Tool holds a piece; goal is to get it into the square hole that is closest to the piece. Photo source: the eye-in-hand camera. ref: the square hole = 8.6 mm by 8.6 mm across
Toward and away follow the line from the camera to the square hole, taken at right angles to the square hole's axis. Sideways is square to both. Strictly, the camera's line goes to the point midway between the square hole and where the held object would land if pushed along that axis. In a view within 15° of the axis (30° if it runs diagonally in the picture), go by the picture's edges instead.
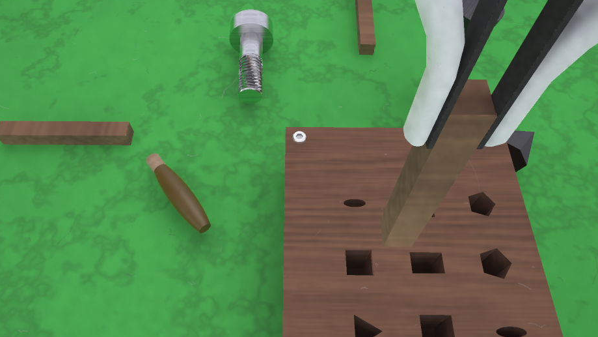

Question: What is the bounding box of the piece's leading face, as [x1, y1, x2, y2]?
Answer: [380, 220, 411, 247]

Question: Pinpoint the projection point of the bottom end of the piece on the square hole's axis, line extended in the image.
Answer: (371, 232)

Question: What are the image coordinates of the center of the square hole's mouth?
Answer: (359, 262)

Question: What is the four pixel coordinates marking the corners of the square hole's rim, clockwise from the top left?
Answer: (345, 249), (370, 250), (372, 275), (346, 274)

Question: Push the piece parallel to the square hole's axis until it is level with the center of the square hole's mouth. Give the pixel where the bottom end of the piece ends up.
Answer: (379, 263)

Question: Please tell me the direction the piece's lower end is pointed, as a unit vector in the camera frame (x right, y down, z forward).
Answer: [0.00, 0.52, 0.86]

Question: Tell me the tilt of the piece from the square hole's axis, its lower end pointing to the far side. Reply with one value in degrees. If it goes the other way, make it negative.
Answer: 0

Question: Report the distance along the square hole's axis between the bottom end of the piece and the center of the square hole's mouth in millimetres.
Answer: 26 mm

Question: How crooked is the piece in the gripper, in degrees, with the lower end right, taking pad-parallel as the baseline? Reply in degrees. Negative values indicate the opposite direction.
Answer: 0

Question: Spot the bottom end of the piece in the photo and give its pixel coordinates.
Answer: (395, 233)

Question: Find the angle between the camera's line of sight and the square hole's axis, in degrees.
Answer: 20 degrees

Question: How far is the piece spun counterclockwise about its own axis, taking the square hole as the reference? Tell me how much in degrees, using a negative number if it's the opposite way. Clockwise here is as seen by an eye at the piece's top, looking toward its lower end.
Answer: 0
